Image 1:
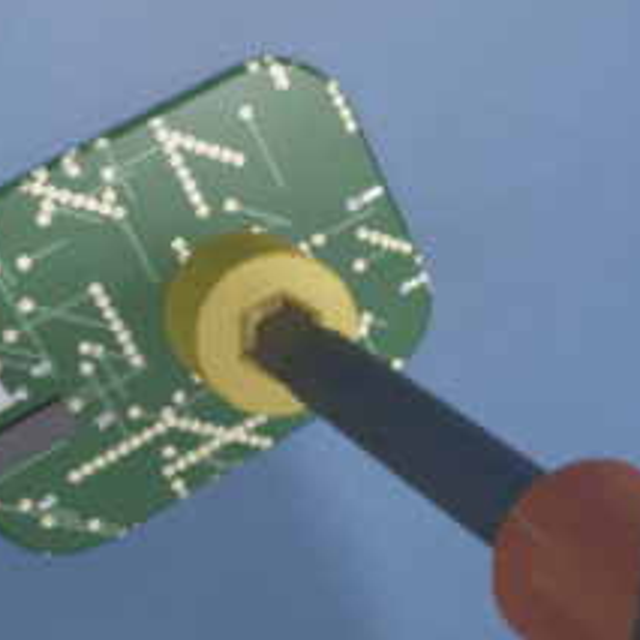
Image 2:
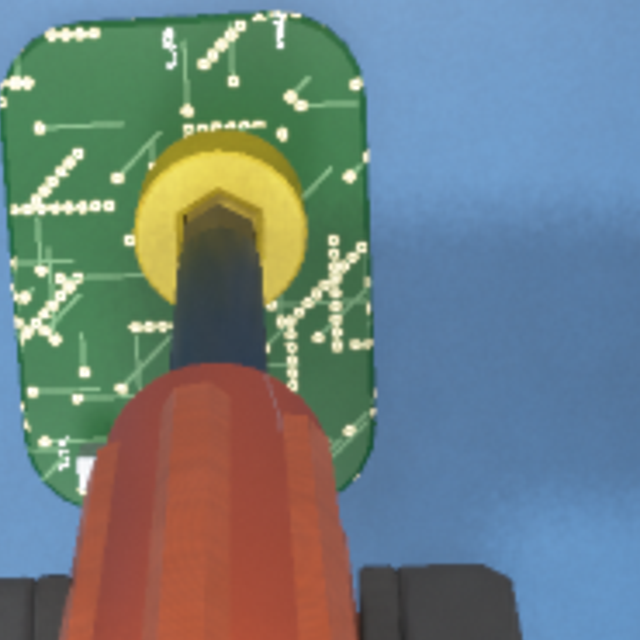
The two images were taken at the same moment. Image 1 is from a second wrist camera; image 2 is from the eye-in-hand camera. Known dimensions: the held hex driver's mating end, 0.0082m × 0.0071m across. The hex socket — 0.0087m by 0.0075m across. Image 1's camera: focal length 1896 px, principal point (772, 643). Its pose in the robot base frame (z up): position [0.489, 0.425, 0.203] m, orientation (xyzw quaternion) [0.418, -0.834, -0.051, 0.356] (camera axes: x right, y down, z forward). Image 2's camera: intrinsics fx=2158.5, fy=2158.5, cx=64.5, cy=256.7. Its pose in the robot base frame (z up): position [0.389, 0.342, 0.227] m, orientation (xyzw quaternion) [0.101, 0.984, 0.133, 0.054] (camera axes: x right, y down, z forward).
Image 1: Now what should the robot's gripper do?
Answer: It's lined up and straight, so push it straight in.
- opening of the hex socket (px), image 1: (280, 336)
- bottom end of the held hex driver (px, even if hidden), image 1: (284, 340)
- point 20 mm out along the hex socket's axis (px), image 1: (353, 390)
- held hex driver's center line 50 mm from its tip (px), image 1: (500, 496)
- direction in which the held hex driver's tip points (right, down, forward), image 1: [-0.56, -0.38, 0.73]
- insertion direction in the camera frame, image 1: [-0.55, -0.38, 0.74]
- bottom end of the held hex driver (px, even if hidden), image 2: (220, 241)
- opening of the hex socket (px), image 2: (220, 236)
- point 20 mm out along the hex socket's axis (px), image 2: (217, 293)
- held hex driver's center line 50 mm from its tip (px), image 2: (217, 403)
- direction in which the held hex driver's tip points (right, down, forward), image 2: [0.07, -0.27, 0.96]
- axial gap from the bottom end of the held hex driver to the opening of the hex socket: 1.5 mm
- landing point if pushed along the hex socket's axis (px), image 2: (220, 237)
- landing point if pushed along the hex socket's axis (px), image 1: (279, 337)

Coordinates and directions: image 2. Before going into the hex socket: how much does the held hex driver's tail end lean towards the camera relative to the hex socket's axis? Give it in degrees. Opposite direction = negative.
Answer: 0
